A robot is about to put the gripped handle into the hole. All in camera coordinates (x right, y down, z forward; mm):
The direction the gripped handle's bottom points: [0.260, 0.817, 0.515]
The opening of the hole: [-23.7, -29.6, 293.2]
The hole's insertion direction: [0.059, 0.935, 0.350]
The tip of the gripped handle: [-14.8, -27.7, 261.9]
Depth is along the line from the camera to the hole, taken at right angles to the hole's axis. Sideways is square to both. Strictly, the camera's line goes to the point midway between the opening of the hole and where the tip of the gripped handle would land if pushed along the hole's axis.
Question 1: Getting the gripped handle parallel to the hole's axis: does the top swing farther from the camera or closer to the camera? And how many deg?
farther, 10°
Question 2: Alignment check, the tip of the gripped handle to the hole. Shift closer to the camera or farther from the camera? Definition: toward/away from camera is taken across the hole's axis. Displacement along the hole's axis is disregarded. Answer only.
farther
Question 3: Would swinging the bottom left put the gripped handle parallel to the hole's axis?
yes
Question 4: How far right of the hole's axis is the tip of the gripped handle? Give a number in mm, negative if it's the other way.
6.8
